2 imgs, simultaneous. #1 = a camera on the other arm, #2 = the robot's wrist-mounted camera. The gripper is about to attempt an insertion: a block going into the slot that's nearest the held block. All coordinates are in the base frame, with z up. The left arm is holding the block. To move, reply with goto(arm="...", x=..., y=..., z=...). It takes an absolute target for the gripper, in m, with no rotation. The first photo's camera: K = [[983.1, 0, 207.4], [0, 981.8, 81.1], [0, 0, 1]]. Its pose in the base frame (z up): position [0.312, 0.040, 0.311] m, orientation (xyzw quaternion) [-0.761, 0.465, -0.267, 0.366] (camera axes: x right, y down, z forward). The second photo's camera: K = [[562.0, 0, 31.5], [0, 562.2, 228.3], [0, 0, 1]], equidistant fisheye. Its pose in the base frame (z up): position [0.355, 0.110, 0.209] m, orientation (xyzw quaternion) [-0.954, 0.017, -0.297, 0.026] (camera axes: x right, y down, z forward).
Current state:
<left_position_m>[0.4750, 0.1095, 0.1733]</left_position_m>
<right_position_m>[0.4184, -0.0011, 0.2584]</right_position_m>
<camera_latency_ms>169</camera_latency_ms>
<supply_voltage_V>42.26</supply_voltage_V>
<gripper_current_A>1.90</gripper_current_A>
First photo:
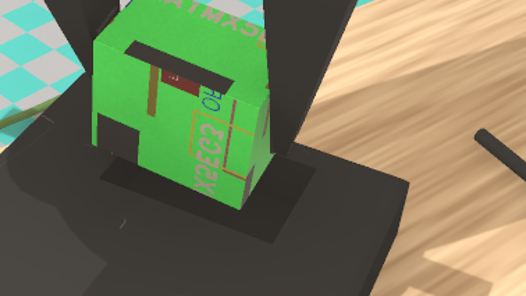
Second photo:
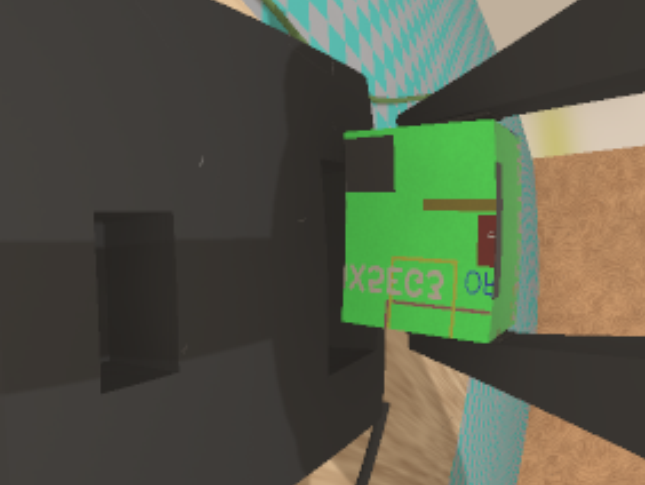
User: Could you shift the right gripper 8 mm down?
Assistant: goto(arm="right", x=0.4184, y=-0.0011, z=0.2504)
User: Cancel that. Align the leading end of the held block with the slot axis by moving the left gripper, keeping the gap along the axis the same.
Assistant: goto(arm="left", x=0.4714, y=0.1018, z=0.1733)
